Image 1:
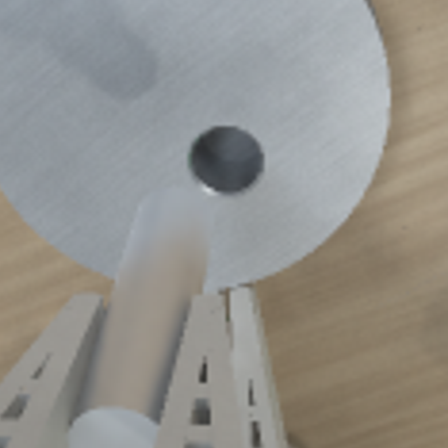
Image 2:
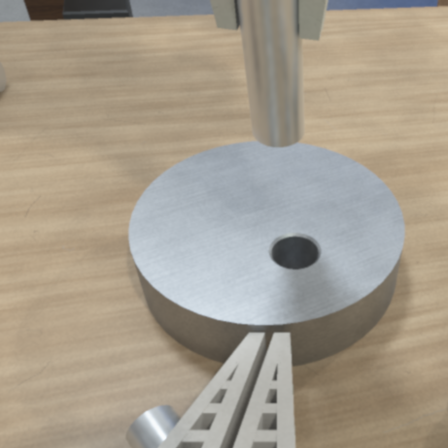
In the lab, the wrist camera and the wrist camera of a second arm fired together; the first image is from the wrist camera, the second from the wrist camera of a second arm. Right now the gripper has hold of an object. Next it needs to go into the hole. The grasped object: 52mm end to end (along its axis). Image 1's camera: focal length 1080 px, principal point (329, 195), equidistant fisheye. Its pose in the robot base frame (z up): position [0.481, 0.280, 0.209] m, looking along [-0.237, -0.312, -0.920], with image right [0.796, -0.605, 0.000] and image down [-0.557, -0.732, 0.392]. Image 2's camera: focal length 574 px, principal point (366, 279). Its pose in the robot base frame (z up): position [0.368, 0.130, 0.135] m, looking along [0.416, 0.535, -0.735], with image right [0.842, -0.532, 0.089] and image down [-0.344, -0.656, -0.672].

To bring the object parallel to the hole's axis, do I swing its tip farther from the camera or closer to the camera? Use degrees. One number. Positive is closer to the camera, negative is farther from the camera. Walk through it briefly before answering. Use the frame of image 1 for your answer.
If it were straight, the object would be seen about 26° from end-on
It's seen about 32° from end-on
Its rear end leans 32 - 26 = 6° farther from the camera, so its tip points closer to the camera
=> -6
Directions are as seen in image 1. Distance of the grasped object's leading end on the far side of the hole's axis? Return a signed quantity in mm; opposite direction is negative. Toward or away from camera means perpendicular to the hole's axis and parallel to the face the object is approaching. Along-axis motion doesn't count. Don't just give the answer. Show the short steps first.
Image 1: tip at (175, 221), hole at (226, 162)
Image 2: tip at (278, 130), hole at (295, 250)
Let g be the gap along the axis, d the offset away from image 1's camera, and s the offset to the right in image 1
s ≈ -5.6 mm
In image 1 it looks 10.9 mm out along the axis: 0.37 g + 0.93 d + 0.03 s = 10.9
In image 2 it looks 29.0 mm out along the axis: 0.71 g - 0.63 d - 0.32 s = 29.0
Solving: g = 36.1 mm, d = -2.5 mm
=> -2.5
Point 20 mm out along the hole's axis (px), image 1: (215, 204)
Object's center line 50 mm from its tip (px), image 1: (122, 435)
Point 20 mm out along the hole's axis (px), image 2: (294, 195)
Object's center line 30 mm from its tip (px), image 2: (270, 9)
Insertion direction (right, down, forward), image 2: [-0.09, 0.67, 0.74]
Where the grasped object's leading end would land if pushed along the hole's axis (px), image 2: (281, 238)
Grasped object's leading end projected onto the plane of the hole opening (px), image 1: (201, 141)
